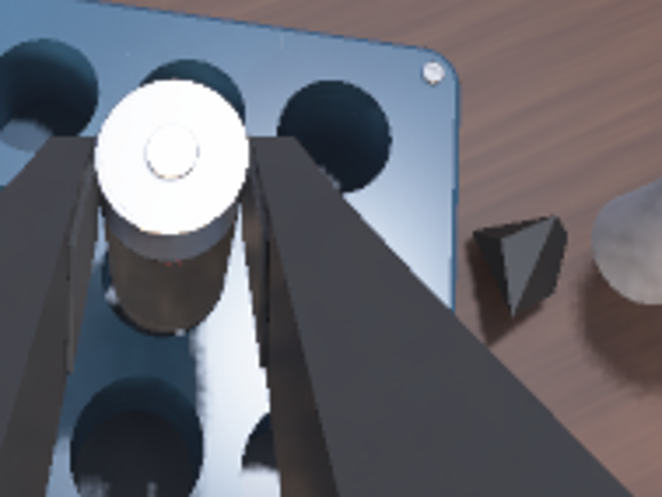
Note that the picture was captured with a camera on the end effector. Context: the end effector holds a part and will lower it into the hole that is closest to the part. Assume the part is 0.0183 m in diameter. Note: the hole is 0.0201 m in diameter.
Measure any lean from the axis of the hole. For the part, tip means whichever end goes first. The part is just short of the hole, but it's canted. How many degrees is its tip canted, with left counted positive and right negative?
-2°
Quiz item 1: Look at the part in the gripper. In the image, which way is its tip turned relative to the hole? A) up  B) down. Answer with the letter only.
A
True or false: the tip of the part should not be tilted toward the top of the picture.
True
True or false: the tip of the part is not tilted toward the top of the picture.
False
